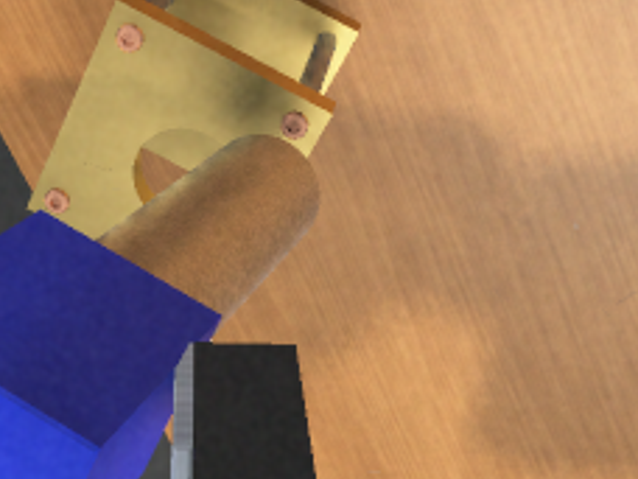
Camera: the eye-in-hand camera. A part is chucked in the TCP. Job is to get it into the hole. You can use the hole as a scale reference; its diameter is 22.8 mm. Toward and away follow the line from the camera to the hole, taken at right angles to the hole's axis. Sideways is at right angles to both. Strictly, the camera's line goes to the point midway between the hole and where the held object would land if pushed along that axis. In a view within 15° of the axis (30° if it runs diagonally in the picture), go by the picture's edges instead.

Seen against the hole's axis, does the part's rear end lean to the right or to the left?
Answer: Left
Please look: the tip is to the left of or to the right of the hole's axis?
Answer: Right
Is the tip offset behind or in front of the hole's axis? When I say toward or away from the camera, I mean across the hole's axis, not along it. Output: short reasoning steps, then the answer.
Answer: Tip at [261, 193], hole at [185, 179]
Gap along the axis ≈ 24.4 mm
Pushed straight in, it lands at [281, 142]
Its miss has a component of 74.0 px toward the viewer
Scale that way ≈ 4.44 px/mm
Offset = 74.0 / 4.44 = 16.7 mm
Final answer: In front
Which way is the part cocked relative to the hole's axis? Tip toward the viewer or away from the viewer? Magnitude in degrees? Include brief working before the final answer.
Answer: Tip at [261, 193]
50 mm back along its center line: [163, 282]
If it were straight, that would be at [207, 330]
The difference has a component of 21.2 px toward the viewer
At about 5.57 px/mm, that's 21.2 / 5.57 = 3.8 mm
Its rear end leans asin(3.8 / 50) = 4° that way, so its tip points away from the viewer
Final answer: Away, 4°
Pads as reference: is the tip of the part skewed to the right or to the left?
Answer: Right
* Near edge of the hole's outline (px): [205, 133]
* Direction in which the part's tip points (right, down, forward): [0.36, -0.37, 0.86]
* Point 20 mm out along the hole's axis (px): [163, 220]
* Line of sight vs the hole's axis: 27°
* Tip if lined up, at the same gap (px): [158, 230]
